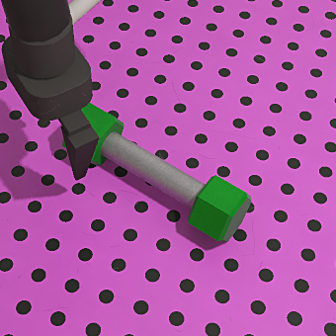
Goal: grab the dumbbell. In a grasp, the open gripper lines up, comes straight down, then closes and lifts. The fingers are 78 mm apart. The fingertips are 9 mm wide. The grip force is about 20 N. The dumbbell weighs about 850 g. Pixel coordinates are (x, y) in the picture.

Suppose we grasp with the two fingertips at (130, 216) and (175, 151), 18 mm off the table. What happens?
It's held firmly, and lifts cleanly.
